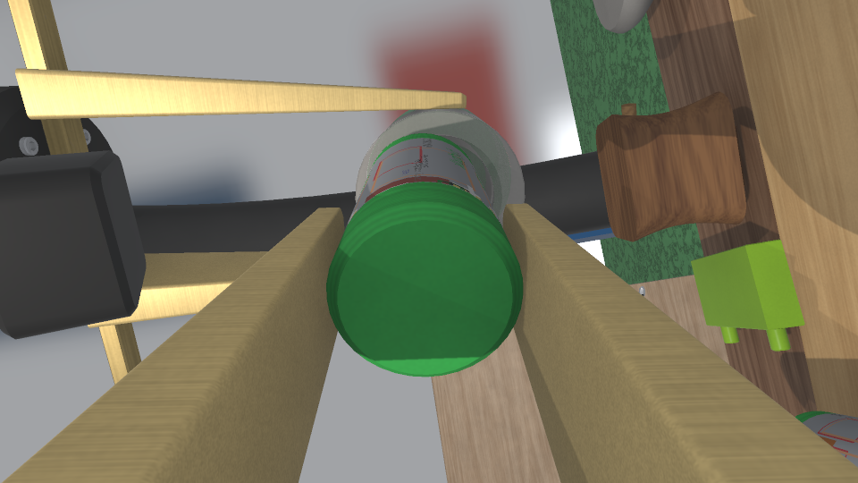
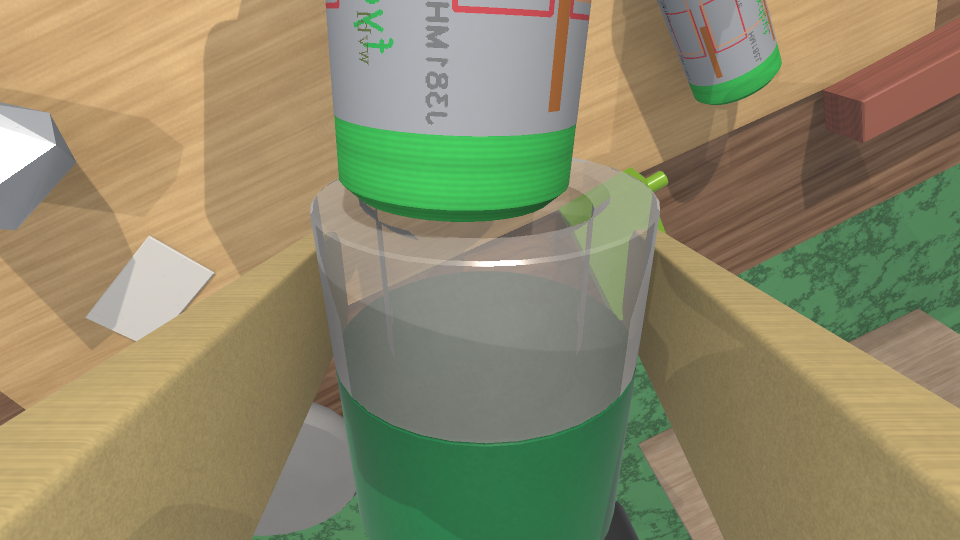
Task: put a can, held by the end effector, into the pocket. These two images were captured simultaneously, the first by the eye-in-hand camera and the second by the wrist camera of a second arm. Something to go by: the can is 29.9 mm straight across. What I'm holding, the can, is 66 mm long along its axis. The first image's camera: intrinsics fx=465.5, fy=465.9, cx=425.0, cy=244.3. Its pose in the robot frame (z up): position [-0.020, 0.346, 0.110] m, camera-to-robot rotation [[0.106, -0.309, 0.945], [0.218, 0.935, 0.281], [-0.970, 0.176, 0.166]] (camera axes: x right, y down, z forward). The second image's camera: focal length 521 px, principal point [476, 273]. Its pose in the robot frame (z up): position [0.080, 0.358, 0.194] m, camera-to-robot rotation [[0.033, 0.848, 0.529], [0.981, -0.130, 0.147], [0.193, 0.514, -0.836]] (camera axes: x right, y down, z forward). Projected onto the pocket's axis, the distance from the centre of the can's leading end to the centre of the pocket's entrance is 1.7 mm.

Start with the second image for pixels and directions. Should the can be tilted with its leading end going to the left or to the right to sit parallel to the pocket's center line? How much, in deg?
3° right
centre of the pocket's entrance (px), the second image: [484, 190]
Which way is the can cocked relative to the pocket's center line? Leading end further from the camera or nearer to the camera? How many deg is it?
1° nearer
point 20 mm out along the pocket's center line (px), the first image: [441, 218]
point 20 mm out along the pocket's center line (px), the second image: [483, 37]
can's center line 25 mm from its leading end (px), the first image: [423, 215]
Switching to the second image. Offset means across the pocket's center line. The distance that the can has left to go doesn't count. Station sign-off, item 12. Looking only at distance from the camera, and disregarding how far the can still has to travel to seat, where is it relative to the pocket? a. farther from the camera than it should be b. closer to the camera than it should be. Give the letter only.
b
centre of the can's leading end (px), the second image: [454, 189]
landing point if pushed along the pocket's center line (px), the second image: [455, 201]
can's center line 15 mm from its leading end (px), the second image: [457, 69]
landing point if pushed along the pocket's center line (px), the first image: [422, 185]
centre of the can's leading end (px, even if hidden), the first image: [422, 186]
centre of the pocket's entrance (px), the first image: [439, 198]
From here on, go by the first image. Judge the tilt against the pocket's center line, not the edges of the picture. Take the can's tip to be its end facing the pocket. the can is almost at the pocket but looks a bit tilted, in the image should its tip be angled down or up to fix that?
its tip should be angled down.
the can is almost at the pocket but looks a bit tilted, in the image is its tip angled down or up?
its tip is angled up.
